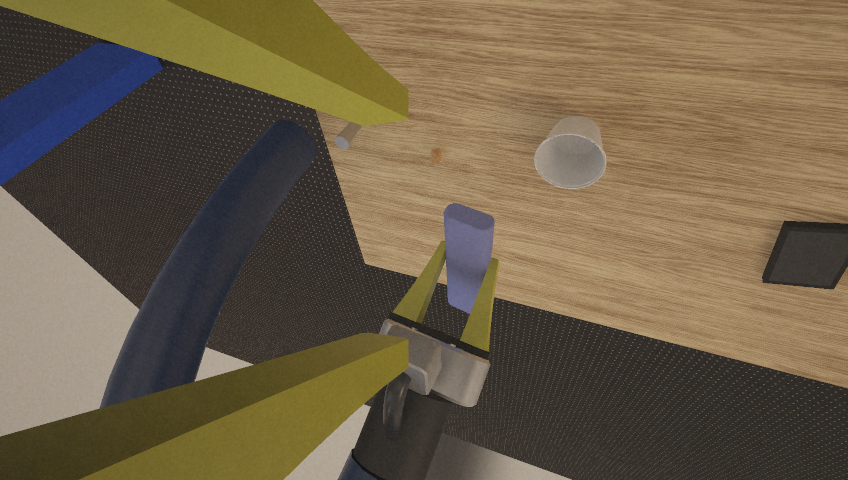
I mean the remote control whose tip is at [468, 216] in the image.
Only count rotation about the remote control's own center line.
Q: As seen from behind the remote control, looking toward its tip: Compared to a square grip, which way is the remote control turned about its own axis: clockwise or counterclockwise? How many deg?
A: counterclockwise, 3.7 degrees
